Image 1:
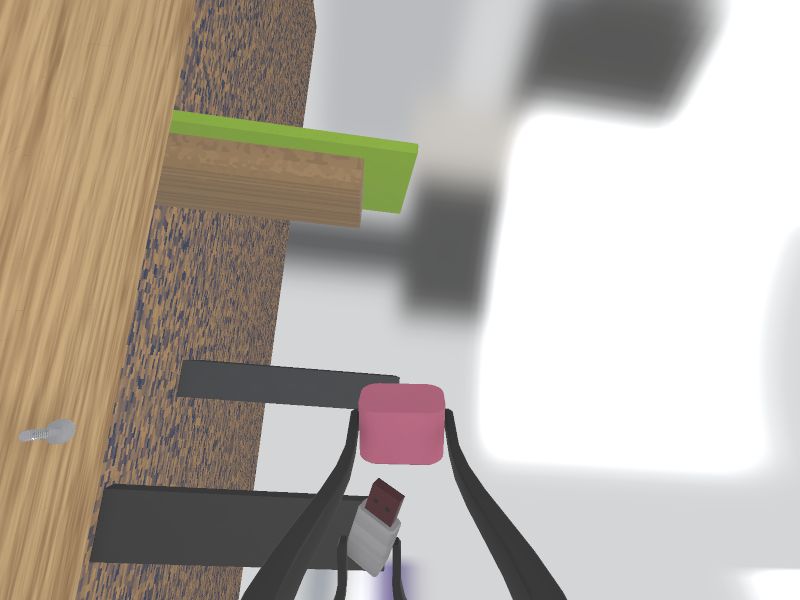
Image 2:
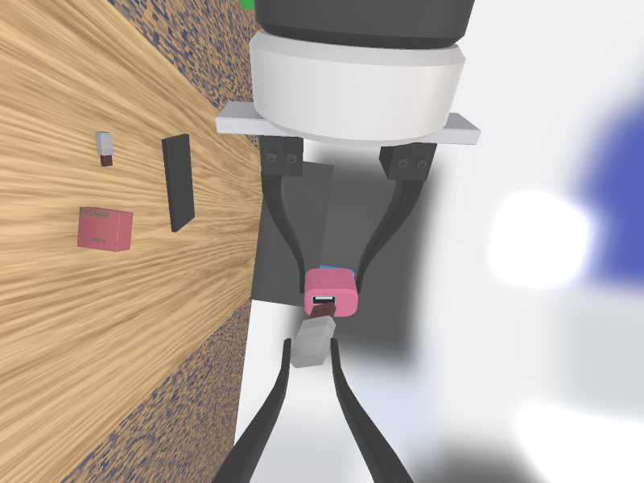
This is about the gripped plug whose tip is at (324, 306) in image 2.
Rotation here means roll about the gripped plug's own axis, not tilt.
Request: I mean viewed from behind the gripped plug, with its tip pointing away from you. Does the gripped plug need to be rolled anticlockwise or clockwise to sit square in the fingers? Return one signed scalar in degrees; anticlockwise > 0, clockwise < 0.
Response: -28
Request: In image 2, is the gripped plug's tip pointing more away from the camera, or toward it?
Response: Away
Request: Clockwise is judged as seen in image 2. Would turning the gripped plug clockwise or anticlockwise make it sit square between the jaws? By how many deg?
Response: Clockwise, 28°
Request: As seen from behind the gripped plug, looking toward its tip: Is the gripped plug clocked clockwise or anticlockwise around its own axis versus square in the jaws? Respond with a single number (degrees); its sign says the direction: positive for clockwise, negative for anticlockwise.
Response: -28
